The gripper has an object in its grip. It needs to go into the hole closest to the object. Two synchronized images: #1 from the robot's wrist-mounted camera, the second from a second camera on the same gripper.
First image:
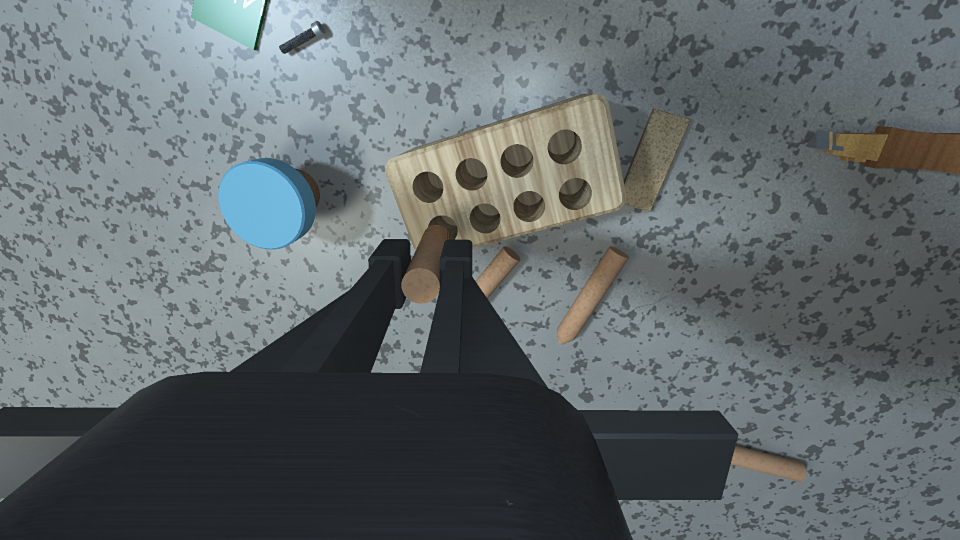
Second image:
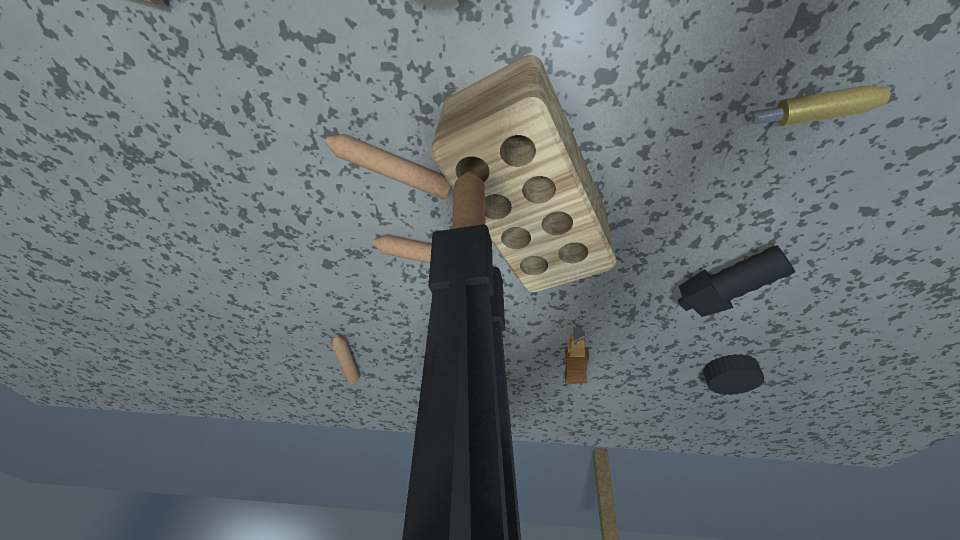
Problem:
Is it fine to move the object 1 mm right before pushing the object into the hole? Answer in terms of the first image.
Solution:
No. Swing the object's tail end 7° left and 3° toward the bottom of the picture, pivoting on its tip. Then make that move, and guide it straight in.
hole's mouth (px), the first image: [442, 230]
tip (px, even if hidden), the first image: [437, 233]
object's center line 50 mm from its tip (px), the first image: [424, 273]
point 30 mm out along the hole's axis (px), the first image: [427, 253]
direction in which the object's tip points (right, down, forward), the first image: [-0.01, -0.33, 0.94]
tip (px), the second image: [469, 174]
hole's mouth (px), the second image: [472, 171]
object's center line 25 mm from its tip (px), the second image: [469, 222]
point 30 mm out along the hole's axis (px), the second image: [465, 221]
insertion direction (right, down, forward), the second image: [0.07, -0.73, 0.68]
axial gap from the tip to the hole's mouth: 4 mm
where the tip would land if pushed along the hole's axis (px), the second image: [470, 168]
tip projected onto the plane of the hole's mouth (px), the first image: [439, 231]

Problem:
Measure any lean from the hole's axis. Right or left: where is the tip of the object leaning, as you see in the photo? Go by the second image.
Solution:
left

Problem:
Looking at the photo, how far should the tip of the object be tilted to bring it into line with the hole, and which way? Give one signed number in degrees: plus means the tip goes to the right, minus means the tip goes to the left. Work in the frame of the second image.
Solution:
5°
